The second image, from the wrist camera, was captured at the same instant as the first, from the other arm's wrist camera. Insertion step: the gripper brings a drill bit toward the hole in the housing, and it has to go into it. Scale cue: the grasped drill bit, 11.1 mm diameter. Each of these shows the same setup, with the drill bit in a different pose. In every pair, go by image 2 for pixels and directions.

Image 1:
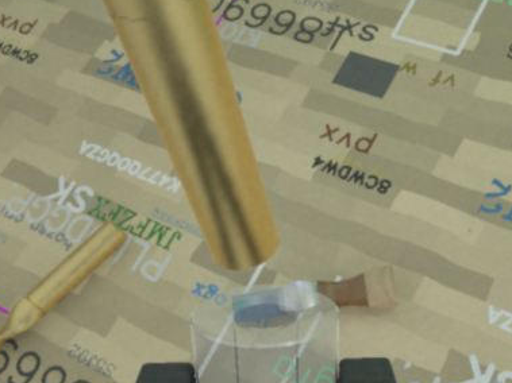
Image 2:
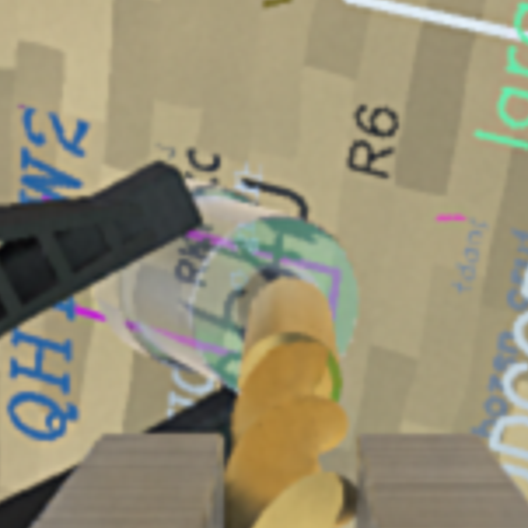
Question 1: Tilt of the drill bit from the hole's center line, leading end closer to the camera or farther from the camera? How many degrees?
farther, 23 degrees
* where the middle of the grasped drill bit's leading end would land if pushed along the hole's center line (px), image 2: (254, 304)
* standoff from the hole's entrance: 11.8 mm

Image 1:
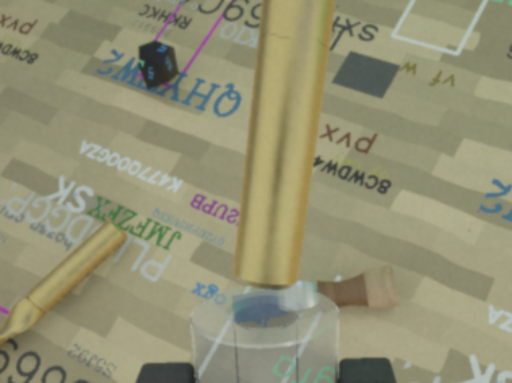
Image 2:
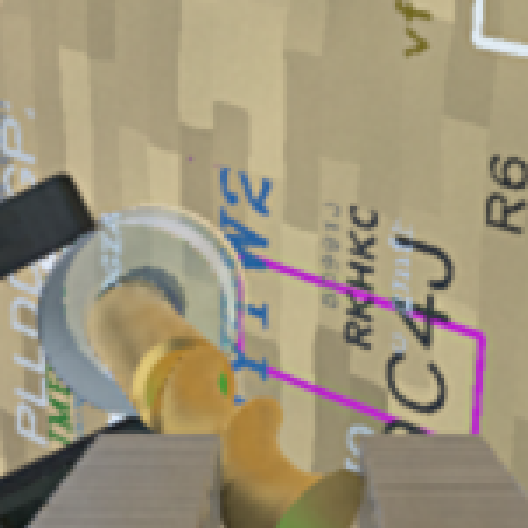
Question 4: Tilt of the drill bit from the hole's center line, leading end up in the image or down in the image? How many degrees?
up, 3 degrees
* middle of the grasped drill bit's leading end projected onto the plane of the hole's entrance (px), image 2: (132, 321)
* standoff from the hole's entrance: 5.1 mm

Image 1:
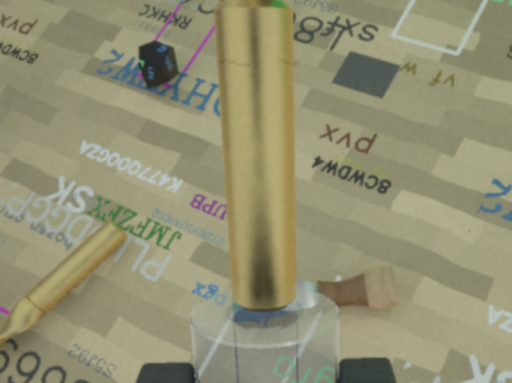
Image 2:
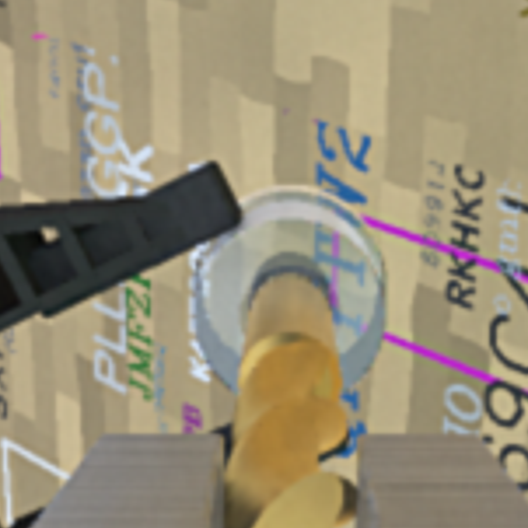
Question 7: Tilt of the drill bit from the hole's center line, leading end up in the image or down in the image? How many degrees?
0 degrees
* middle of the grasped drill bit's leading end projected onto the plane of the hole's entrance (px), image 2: (290, 316)
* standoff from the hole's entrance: 1.8 mm
